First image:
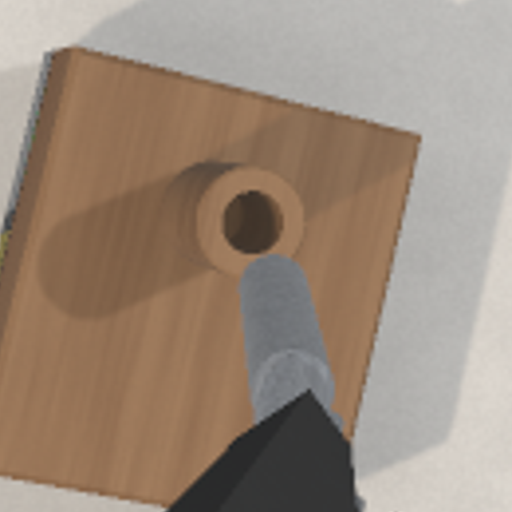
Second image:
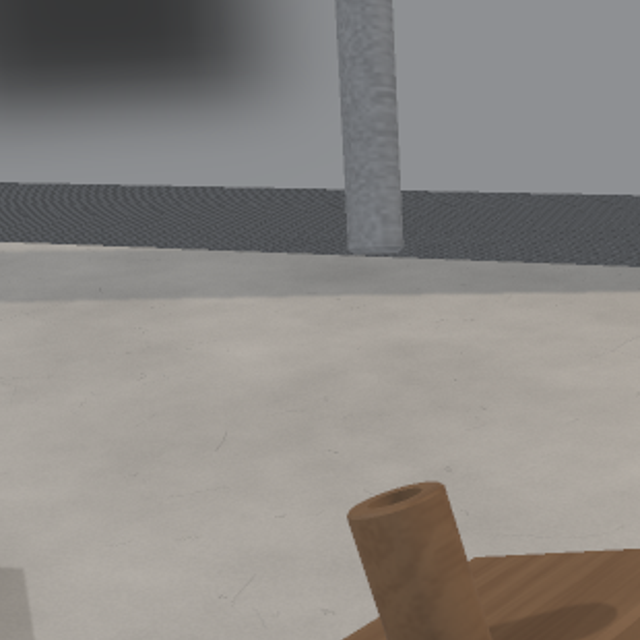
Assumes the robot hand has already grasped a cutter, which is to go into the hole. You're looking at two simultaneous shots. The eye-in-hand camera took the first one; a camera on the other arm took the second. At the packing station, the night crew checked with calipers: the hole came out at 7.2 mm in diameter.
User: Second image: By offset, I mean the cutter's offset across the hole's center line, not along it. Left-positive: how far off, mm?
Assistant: -6.8 mm
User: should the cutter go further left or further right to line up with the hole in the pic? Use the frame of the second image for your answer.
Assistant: further left
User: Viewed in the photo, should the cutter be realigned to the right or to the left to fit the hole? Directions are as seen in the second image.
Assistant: Left
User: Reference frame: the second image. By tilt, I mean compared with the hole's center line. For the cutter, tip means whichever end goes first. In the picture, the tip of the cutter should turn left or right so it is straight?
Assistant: right
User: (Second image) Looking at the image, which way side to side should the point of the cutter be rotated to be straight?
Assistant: Right
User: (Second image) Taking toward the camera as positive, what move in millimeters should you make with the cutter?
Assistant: 1.1 mm
